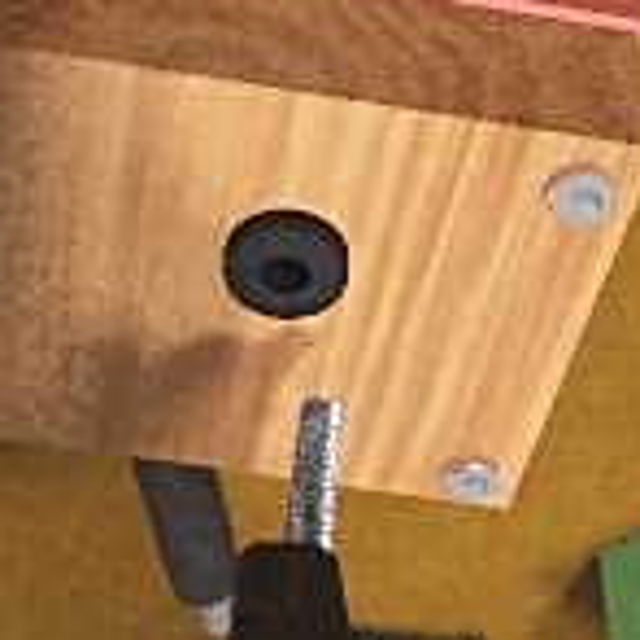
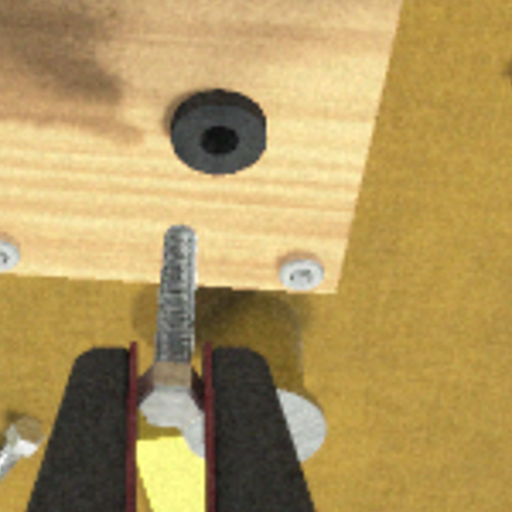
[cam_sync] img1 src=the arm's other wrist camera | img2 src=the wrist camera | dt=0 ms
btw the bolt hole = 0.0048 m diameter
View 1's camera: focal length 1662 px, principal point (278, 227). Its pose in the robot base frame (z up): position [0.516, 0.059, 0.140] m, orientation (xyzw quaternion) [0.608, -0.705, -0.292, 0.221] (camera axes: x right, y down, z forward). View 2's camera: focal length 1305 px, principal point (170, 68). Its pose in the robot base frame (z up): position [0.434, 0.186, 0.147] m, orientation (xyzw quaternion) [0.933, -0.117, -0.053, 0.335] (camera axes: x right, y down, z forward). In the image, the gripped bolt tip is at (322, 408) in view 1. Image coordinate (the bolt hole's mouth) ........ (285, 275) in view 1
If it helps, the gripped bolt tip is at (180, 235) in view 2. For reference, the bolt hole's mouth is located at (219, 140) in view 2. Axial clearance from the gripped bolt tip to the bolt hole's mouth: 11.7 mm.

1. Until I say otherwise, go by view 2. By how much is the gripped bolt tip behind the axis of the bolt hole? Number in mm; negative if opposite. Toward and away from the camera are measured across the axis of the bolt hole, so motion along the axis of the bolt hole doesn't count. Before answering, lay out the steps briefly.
View 2: tip at (180, 235), bolt hole at (219, 140)
View 1: tip at (322, 408), bolt hole at (285, 275)
Let g be the gap along the axis, d the offset away from view 2's camera, and s the offset to the right in view 2
s ≈ -4.5 mm
In view 2 it looks 10.9 mm out along the axis: 0.68 g + 0.73 d + 0.02 s = 10.9
In view 1 it looks 3.9 mm across the axis (right is positive): 1.0 d + 0.04 s = 3.9
Solving: g = 11.8 mm, d = 4.1 mm
So: 4.1
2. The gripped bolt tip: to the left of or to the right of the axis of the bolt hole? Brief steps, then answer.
Tip at (180, 235), bolt hole at (219, 140)
Gap along the axis ≈ 11.7 mm
Pushed straight in, it lands at (182, 165)
Its miss has a component of 36.9 px to the left
Scale that way ≈ 8.23 px/mm
Offset = 36.9 / 8.23 = 4.5 mm
So: left
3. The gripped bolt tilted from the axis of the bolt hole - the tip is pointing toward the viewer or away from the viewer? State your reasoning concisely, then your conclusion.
If it were straight, the gripped bolt would be seen about 47° from end-on
It's seen about 43° from end-on
Its tail end leans 47 - 43 = 4° toward the viewer, so its tip points away from the viewer
So: away
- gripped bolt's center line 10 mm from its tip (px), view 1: (311, 499)
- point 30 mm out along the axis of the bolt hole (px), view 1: (270, 543)
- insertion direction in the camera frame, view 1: [0.04, -0.68, 0.73]
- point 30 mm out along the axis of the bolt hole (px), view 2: (221, 339)
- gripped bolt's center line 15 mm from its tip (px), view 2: (174, 333)
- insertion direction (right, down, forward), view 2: [0.02, -0.64, 0.77]
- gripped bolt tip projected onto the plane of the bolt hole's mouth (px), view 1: (325, 313)
